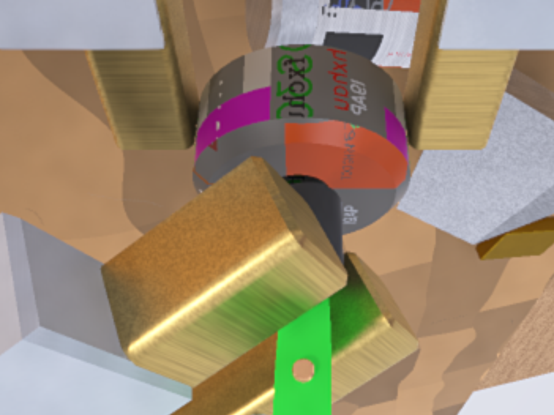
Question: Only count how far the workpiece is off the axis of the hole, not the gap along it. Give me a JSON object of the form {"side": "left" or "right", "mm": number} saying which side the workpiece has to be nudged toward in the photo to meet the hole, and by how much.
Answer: {"side": "left", "mm": 1.5}
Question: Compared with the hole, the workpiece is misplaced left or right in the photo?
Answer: Right
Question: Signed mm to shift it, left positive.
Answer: 1.5 mm
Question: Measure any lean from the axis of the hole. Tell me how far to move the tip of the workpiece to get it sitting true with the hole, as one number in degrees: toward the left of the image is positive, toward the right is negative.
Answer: 2°
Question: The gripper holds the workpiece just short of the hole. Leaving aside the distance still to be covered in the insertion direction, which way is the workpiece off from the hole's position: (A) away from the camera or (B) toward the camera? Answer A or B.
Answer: B
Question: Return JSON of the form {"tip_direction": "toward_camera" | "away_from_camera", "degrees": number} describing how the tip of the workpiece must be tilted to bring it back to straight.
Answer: {"tip_direction": "toward_camera", "degrees": 6}
